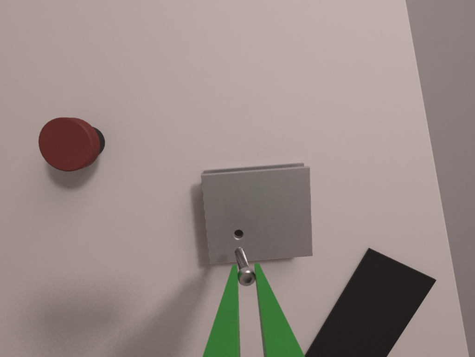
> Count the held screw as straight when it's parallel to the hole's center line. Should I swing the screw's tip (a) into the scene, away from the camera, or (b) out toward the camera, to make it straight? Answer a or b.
a
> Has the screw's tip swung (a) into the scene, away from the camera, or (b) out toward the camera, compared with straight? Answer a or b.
b
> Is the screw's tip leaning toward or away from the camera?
It's leaning toward the camera.
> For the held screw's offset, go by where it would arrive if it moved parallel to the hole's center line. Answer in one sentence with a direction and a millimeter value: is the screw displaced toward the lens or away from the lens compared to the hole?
It is displaced 2.5 mm away from the lens.
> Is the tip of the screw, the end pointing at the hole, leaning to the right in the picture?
No
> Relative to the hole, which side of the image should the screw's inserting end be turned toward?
Right
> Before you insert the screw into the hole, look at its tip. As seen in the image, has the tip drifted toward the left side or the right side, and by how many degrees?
The left side, 7 degrees
